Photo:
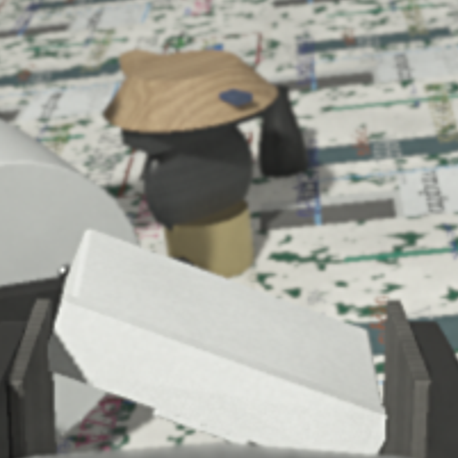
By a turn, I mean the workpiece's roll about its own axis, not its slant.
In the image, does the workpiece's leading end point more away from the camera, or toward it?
away
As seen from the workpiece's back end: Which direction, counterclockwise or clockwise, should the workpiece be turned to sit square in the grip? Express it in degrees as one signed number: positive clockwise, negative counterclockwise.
-22
